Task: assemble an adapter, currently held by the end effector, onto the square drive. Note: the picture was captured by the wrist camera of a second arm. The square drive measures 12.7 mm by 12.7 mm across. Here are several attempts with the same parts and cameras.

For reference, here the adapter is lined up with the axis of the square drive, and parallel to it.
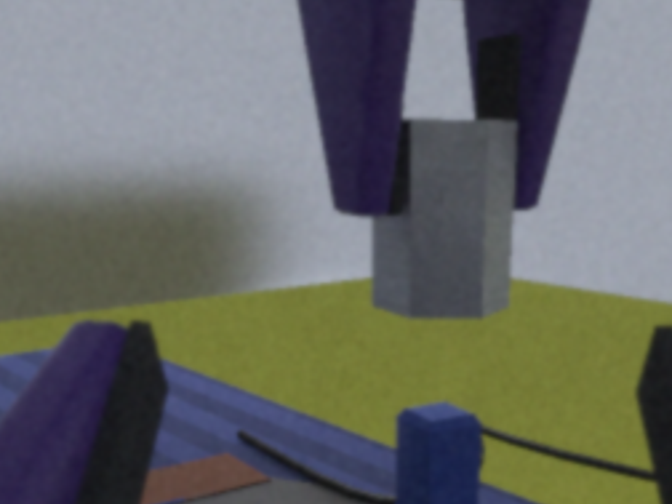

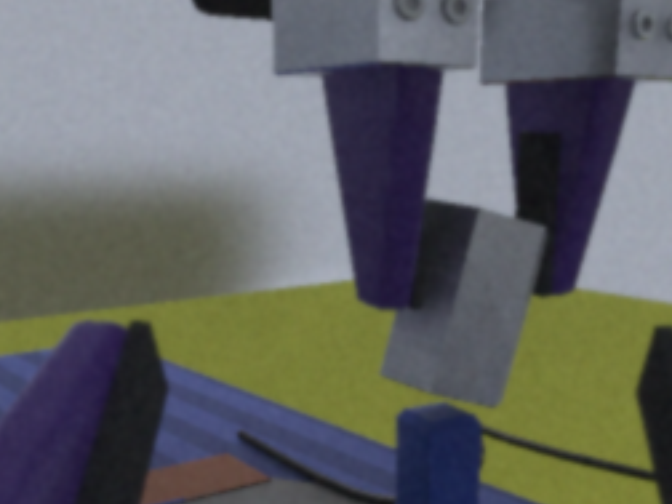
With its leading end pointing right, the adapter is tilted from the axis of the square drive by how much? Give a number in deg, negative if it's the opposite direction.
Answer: -14
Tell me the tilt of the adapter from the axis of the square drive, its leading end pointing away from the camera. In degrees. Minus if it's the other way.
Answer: -10
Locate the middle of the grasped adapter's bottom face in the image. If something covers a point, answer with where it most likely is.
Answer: (441, 389)
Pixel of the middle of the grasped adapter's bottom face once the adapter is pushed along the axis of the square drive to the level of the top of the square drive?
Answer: (441, 413)

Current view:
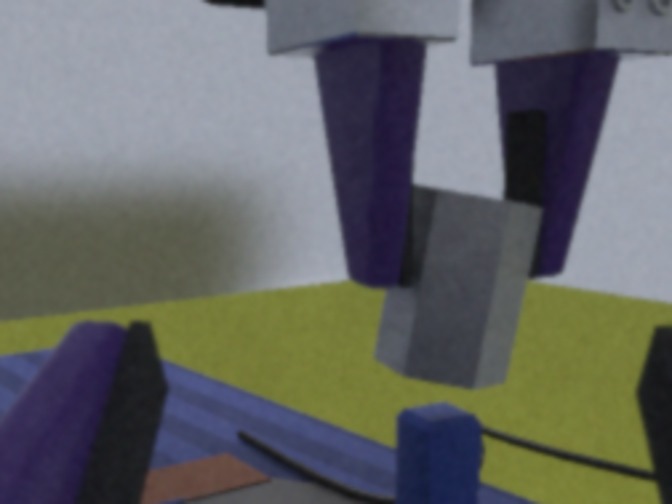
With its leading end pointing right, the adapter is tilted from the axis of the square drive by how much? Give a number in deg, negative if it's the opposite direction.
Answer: -10
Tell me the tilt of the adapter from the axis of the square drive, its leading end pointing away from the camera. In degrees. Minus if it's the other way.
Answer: -3
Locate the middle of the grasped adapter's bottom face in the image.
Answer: (439, 371)
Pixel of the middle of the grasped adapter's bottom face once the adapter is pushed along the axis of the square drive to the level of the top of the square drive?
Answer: (438, 410)

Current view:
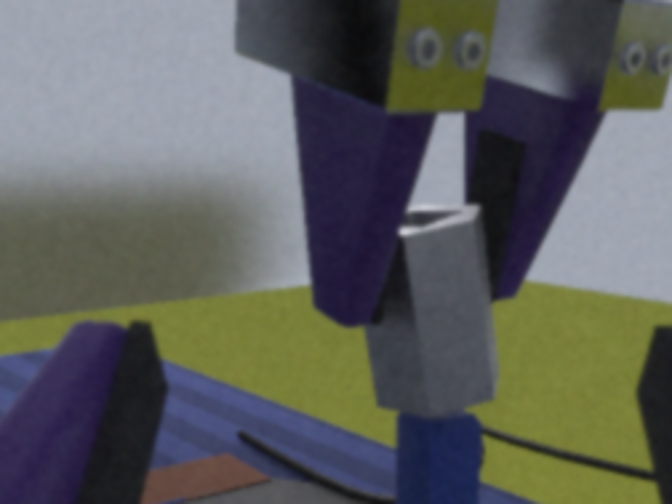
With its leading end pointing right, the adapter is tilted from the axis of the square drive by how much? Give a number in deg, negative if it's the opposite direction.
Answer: 9
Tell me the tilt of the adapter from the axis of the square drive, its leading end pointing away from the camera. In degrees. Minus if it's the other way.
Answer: 6
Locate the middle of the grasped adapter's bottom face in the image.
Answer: (439, 391)
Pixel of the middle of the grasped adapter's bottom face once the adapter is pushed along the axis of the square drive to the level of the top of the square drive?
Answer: (439, 410)

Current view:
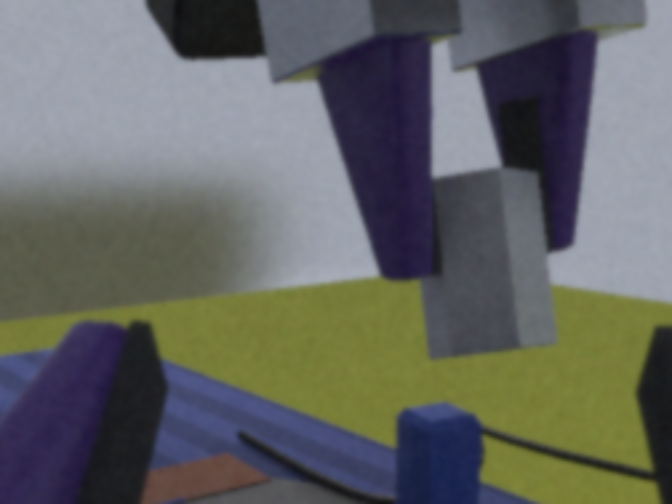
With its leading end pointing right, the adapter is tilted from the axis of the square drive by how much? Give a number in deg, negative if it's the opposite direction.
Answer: 9
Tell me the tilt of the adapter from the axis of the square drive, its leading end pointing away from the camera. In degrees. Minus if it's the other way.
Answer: -14
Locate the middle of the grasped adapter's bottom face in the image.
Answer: (492, 352)
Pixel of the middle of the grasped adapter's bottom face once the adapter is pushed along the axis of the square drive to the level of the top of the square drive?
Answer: (490, 401)
